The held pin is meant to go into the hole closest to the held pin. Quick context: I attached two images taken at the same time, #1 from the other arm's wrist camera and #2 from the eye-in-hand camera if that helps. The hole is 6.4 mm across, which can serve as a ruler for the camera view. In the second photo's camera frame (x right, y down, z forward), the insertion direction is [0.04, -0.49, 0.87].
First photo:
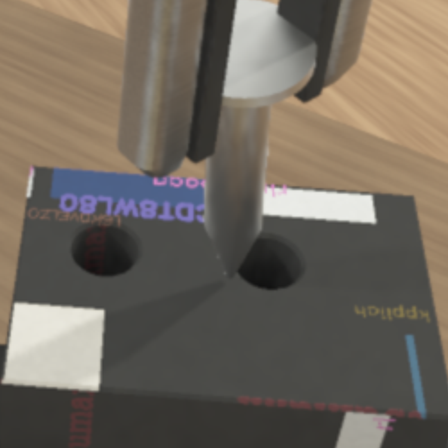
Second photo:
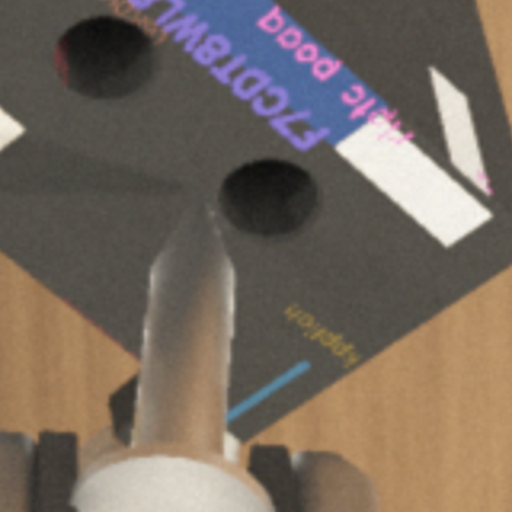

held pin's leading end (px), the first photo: [230, 275]
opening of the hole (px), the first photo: [267, 260]
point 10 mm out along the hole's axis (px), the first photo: [282, 185]
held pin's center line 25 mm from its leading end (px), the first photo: [240, 79]
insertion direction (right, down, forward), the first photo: [-0.04, 0.78, 0.63]
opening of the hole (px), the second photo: [268, 201]
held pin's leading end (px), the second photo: [200, 198]
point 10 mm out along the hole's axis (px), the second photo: [280, 307]
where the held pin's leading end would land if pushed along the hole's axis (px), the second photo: [199, 191]
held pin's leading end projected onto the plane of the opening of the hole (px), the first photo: [229, 279]
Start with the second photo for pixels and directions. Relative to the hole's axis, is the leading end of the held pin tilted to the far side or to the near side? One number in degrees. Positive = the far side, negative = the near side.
2
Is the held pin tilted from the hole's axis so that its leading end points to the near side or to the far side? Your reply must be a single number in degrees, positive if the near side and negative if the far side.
-2
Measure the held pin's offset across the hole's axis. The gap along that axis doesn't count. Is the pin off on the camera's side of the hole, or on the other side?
the camera's side
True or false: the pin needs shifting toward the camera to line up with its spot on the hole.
False
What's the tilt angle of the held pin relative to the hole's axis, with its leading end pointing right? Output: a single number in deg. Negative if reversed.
6
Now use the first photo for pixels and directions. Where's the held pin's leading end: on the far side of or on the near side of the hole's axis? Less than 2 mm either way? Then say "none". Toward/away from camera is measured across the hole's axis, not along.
near side
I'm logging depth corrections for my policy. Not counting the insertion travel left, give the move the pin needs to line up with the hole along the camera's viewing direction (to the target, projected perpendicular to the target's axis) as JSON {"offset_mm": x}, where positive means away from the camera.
{"offset_mm": 3.2}
